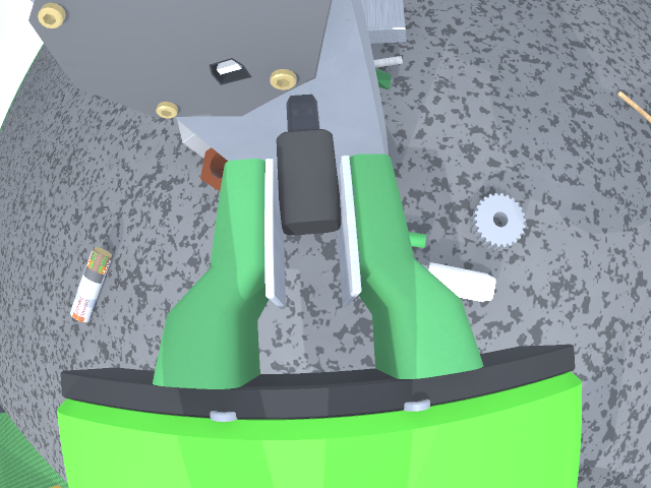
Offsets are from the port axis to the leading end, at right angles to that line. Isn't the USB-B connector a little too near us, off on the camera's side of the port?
No

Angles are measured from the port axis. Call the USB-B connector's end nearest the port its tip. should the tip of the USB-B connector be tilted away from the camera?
no

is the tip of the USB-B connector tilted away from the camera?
yes

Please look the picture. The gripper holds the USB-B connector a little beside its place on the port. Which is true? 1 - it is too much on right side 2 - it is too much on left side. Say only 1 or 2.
1

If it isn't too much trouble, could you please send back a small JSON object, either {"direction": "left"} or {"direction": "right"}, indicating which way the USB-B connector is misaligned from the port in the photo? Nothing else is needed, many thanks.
{"direction": "right"}

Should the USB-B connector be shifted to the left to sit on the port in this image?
Yes

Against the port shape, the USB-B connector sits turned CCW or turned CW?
CW

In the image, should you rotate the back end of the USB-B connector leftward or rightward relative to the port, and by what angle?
Leftward, 5°
